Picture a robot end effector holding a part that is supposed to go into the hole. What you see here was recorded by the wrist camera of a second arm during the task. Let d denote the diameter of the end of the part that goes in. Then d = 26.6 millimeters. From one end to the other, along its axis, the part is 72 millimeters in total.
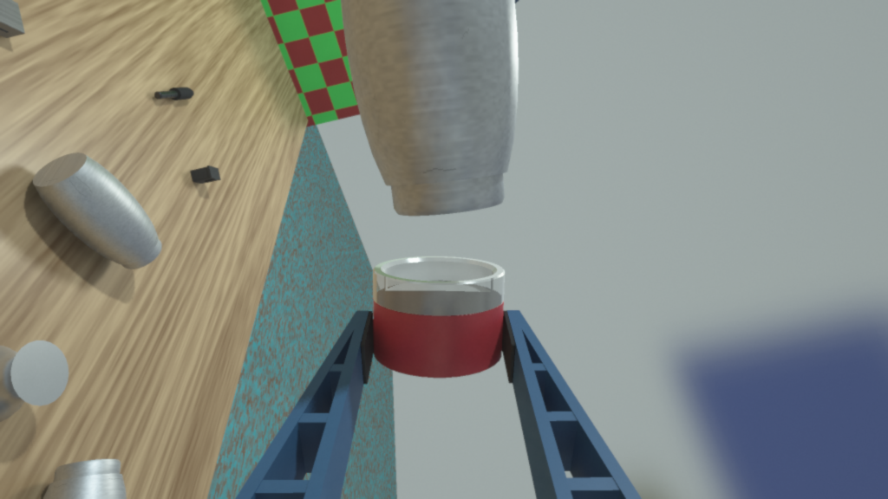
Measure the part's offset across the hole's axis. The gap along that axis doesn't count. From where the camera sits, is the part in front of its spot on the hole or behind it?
in front
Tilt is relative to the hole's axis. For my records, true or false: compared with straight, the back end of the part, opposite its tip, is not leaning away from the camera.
True
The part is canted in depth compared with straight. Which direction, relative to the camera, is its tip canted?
Away from the camera
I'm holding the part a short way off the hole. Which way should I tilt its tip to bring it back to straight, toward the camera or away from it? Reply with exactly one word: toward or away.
toward
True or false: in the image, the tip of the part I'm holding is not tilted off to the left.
True
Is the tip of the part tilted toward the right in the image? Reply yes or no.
yes
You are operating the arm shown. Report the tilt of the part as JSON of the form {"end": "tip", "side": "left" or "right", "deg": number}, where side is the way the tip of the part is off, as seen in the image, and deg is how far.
{"end": "tip", "side": "right", "deg": 7}
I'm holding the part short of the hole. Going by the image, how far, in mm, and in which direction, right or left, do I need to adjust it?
2.5 mm, left
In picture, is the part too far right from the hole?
Yes
